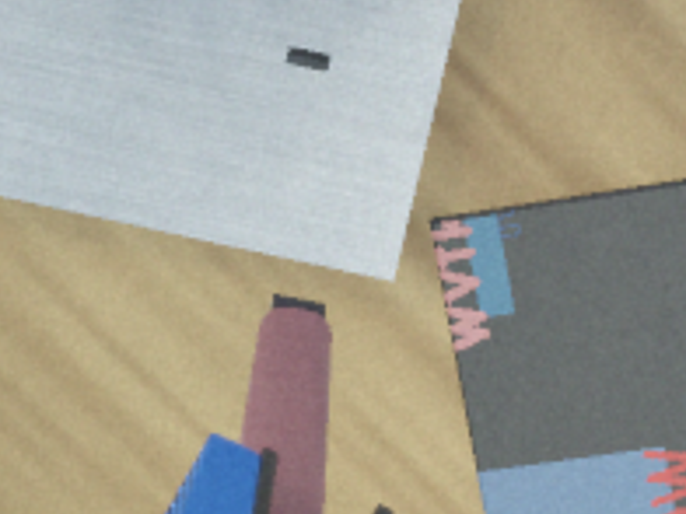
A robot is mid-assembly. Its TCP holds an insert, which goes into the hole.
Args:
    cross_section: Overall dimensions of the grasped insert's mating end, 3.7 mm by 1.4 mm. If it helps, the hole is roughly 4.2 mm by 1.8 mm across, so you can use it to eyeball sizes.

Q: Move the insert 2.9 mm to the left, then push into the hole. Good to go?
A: Yes. It's already straight, so go ahead.
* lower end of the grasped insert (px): [298, 306]
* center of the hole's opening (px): [308, 59]
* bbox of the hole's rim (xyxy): [285, 45, 331, 72]
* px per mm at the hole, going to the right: 10.4
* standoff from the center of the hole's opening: 57.9 mm
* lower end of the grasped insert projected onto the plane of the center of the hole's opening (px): [338, 63]
